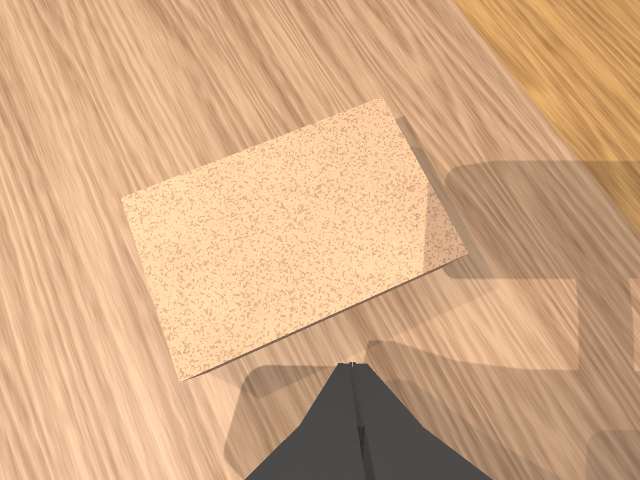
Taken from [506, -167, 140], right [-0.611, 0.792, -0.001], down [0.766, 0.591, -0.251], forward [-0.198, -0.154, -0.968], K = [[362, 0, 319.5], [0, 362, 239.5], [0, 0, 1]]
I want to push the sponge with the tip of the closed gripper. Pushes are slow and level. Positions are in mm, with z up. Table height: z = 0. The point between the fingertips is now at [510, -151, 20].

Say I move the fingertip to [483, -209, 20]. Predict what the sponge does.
It slides, and turns clockwise by about 25° (seen from above).

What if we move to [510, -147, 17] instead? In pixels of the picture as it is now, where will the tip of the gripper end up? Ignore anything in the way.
[360, 384]

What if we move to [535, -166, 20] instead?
[262, 414]

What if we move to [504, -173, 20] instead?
[307, 317]

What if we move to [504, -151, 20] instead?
[362, 362]
